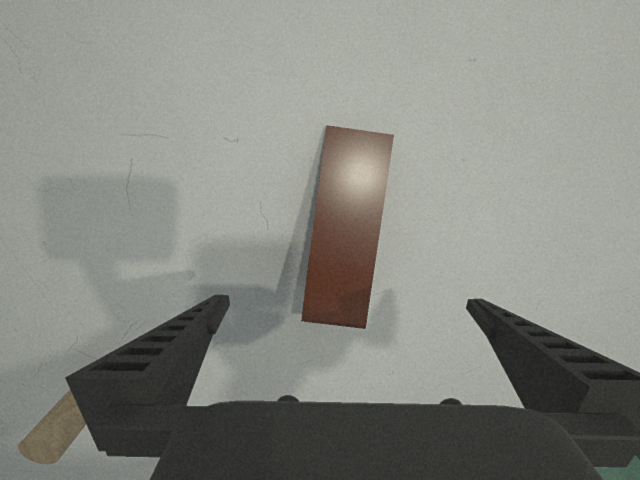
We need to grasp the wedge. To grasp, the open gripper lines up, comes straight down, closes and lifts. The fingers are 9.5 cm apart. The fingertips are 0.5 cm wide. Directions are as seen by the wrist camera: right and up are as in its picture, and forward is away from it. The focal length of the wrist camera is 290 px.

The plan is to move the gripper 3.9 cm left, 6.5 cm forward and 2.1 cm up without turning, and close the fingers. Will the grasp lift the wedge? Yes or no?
No

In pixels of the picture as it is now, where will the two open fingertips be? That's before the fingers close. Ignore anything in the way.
(199, 244) and (351, 246)

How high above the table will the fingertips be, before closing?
0.3 cm

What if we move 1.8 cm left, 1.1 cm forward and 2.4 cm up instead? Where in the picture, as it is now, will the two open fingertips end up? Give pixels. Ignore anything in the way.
(195, 239) and (411, 242)

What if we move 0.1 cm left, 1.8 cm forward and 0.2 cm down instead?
(239, 296) and (443, 299)
